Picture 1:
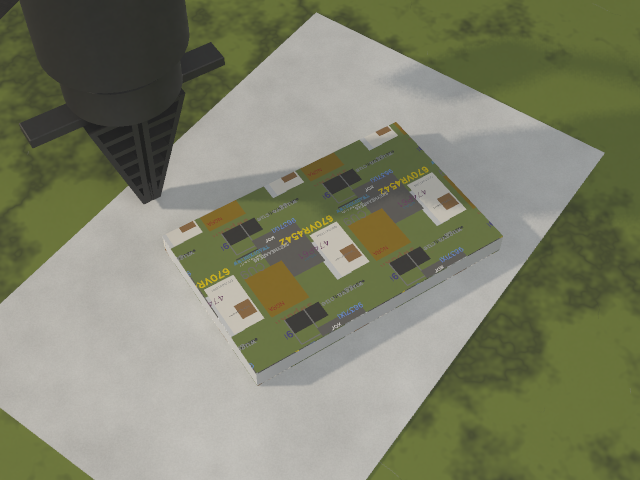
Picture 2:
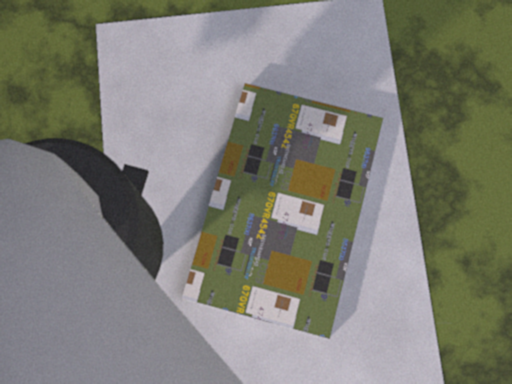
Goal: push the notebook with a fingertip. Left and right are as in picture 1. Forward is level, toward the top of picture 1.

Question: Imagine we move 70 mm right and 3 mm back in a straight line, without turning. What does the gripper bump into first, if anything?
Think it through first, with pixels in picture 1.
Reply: Path of the gripper's tip: [147, 194] to [271, 198]
Height above the table: 5 mm to 5 mm
After 52 mm, a finger hits the notebook at [237, 199].
Answer: The notebook
